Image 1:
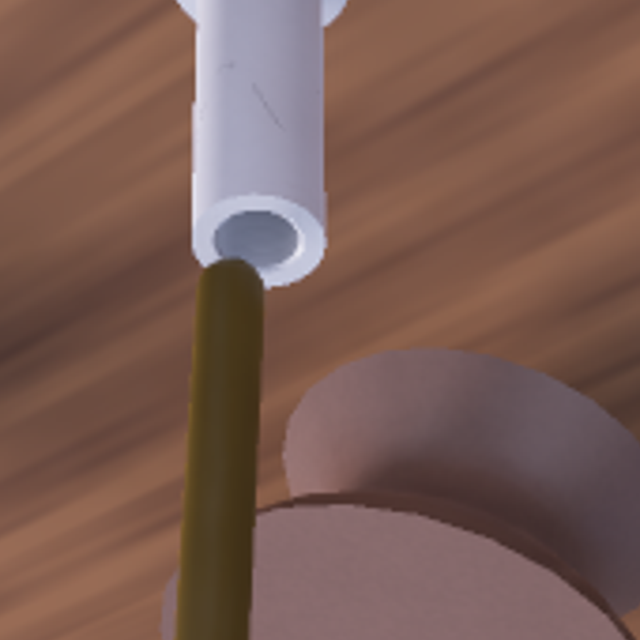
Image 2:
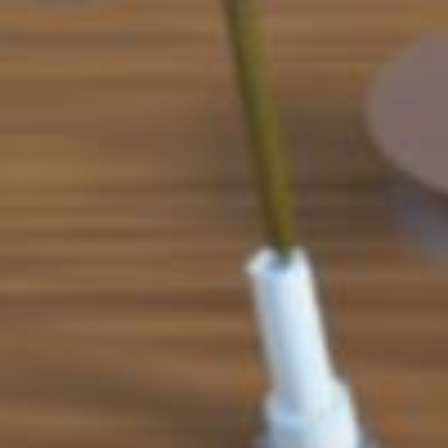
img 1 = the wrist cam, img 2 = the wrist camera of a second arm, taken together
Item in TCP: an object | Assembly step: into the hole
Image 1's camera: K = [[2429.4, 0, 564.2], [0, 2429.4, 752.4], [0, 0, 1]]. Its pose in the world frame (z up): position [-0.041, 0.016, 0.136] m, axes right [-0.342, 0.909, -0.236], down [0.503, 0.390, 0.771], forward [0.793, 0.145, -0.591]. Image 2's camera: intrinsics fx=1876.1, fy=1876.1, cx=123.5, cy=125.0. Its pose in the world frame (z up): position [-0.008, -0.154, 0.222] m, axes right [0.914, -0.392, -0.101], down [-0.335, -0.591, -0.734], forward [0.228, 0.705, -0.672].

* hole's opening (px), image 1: x=258, y=242
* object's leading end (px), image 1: x=232, y=266
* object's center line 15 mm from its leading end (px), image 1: x=221, y=470
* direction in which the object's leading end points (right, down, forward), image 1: [-0.03, -0.86, 0.51]
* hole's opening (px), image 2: x=276, y=262
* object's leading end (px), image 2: x=284, y=254
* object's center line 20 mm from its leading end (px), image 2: x=261, y=126
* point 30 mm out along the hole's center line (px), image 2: x=234, y=67
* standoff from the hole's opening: 1.5 mm
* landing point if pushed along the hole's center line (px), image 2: x=286, y=263
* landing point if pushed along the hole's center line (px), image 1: x=232, y=247

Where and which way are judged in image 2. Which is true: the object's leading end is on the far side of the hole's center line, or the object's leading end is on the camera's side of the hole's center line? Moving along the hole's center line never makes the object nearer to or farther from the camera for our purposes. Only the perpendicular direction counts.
camera's side

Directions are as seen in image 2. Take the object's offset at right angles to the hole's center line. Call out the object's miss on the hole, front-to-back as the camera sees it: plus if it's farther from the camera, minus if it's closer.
-1.0 mm

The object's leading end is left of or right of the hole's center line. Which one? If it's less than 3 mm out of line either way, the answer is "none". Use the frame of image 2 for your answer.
none

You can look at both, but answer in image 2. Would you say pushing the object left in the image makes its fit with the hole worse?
No

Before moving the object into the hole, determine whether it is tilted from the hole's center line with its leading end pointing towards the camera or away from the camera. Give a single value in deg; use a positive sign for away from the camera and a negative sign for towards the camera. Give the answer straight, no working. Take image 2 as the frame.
1.0
